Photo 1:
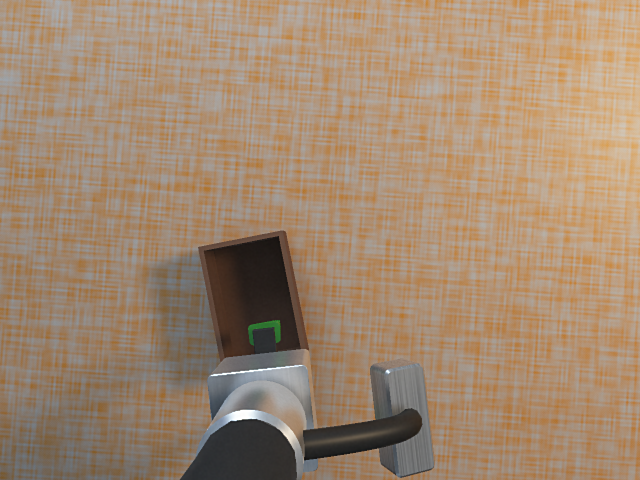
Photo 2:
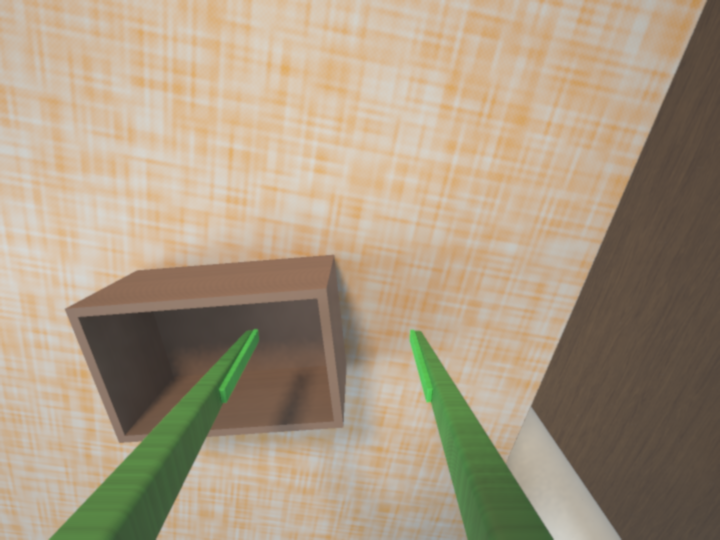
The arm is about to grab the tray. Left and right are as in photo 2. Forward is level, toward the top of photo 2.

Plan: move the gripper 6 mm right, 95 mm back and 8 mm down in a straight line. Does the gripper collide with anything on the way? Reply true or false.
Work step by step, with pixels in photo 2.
Path of the gripper's tip: [334, 334] to [351, 482]
Height above the table: 46 mm to 38 mm
After 45 mm, a finger hits the tray at [273, 426].
Answer: true
